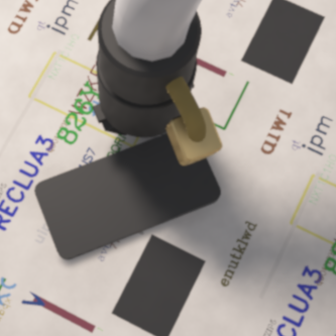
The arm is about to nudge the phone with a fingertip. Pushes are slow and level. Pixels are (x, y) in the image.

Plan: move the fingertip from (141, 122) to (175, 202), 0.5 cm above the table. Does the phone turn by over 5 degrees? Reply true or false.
true
